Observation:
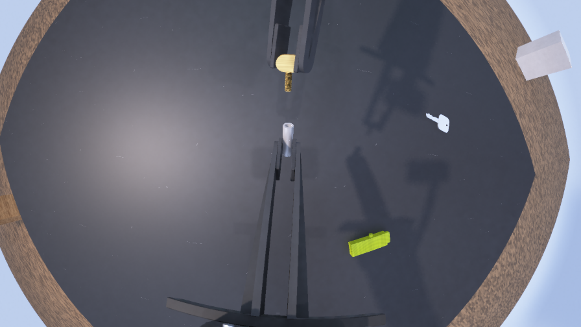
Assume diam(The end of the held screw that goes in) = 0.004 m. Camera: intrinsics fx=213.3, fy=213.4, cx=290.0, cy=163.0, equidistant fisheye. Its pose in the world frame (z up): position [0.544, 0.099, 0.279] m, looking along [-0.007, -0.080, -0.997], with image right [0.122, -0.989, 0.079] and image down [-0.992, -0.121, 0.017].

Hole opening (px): (288, 125)
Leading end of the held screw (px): (288, 90)
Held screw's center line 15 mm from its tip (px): (288, 66)
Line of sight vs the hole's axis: 60°
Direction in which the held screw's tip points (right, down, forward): [-0.04, 0.76, 0.65]
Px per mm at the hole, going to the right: 1.5
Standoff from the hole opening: 26 mm
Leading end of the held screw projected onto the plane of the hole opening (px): (286, 126)
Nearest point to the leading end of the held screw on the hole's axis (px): (289, 89)
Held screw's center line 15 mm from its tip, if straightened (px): (288, 66)

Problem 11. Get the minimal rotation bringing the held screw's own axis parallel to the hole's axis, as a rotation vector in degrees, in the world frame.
[0, 0, 0]

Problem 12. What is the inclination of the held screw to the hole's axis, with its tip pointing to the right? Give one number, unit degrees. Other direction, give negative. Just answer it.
0

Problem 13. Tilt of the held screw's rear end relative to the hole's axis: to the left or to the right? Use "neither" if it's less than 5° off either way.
neither

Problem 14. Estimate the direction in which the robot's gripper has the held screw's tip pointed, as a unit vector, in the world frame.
[-0.77, -0.11, -0.63]

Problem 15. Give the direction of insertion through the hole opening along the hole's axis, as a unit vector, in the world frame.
[-0.77, -0.11, -0.63]
